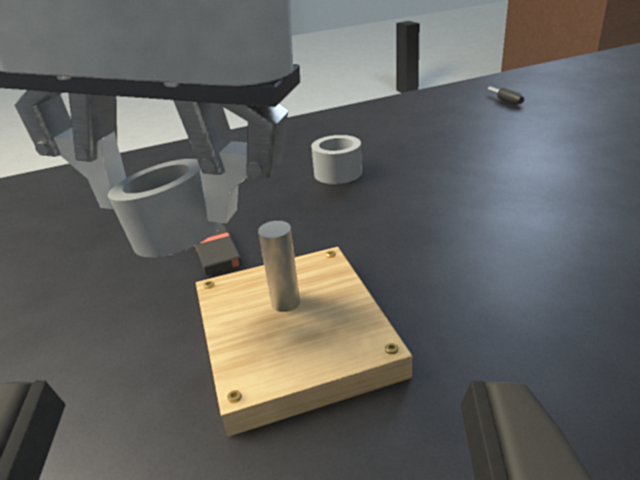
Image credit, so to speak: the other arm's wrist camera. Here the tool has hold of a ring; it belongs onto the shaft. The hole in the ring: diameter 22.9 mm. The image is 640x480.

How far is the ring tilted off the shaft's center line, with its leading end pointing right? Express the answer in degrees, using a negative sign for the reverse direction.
8
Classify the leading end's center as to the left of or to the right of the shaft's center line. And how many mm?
34.2 mm left
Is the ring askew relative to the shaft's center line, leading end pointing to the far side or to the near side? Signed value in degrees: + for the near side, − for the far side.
6
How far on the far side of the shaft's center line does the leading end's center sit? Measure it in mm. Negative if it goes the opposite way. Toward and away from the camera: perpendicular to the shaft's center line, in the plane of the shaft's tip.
-4.6
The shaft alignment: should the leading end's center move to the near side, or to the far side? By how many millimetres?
4.6 mm to the far side
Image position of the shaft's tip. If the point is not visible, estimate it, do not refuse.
(274, 229)
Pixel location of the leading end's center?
(179, 233)
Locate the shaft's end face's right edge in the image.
(290, 225)
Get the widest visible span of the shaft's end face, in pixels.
32
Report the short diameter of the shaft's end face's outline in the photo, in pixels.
16
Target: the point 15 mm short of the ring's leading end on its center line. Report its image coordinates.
(163, 195)
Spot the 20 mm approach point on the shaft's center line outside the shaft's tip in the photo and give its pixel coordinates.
(267, 181)
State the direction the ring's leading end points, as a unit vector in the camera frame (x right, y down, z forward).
[0.24, 0.85, 0.46]
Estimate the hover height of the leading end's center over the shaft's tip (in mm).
8.9
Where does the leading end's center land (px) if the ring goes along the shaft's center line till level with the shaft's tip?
(184, 253)
